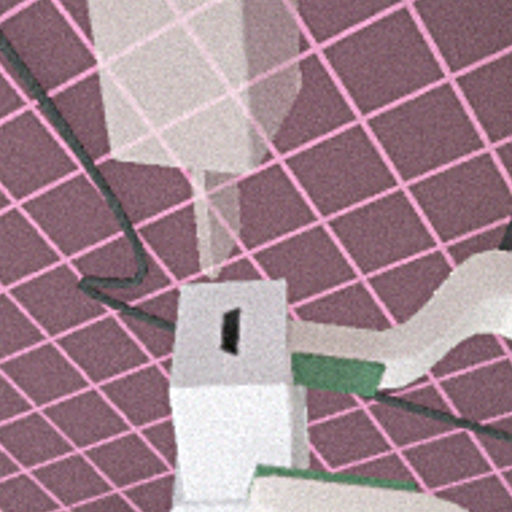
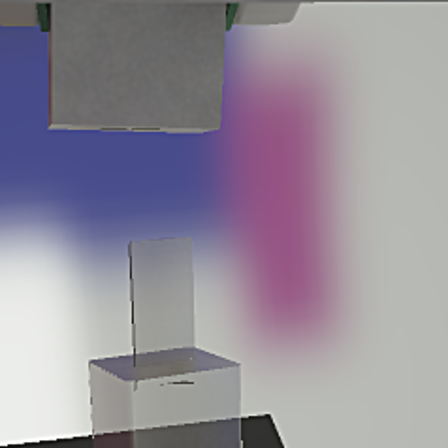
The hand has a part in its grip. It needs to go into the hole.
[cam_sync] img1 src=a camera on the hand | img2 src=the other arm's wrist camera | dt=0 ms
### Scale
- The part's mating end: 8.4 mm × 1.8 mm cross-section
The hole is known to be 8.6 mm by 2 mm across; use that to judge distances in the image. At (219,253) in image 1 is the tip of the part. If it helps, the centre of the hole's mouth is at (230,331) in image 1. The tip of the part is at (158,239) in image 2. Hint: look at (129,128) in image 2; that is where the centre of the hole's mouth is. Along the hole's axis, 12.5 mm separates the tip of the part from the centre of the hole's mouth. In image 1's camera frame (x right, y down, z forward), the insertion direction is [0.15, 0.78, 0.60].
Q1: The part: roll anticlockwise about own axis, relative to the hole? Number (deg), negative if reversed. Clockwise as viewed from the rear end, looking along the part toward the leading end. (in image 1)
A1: -16
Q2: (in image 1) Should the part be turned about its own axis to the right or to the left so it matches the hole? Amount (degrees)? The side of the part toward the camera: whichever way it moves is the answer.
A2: Right, 16°
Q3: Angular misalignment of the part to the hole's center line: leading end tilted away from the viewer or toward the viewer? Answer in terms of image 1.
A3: Away
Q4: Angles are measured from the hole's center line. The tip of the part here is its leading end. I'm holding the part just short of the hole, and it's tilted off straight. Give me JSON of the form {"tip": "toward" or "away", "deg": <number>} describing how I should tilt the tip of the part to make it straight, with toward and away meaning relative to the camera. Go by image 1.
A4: {"tip": "toward", "deg": 4}
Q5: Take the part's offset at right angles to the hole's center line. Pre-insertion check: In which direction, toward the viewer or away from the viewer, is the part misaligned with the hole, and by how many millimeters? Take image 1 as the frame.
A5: Toward the viewer, 3.8 mm
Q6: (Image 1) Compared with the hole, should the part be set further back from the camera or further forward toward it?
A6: Further back
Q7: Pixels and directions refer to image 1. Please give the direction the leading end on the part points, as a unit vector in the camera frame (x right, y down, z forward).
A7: [0.14, 0.74, 0.66]
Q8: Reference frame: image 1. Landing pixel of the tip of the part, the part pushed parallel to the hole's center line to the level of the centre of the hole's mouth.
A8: (229,352)
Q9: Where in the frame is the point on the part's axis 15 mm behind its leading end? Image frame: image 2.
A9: (162,361)
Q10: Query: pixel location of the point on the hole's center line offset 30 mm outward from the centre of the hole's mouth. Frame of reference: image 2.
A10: (123,380)
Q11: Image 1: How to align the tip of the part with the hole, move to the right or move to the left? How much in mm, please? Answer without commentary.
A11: Right, 0.3 mm
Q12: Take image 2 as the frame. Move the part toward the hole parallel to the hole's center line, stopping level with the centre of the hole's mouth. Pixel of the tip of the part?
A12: (162,129)
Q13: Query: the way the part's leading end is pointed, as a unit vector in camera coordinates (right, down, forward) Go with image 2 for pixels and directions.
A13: [-0.05, -0.97, -0.25]
